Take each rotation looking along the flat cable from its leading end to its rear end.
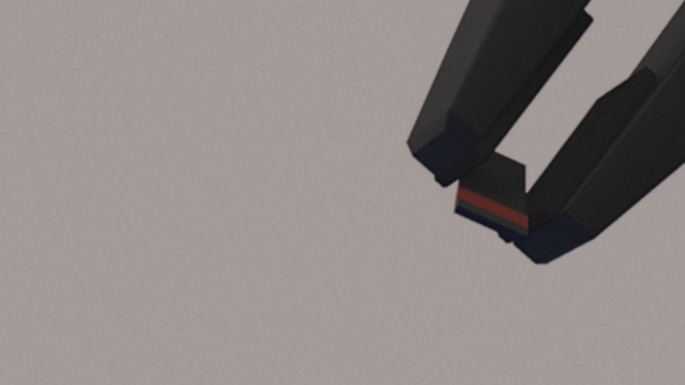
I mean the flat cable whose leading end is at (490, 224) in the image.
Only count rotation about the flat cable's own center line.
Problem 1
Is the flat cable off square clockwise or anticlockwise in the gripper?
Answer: Anticlockwise
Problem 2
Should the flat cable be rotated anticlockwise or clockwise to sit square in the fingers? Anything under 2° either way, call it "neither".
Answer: Clockwise
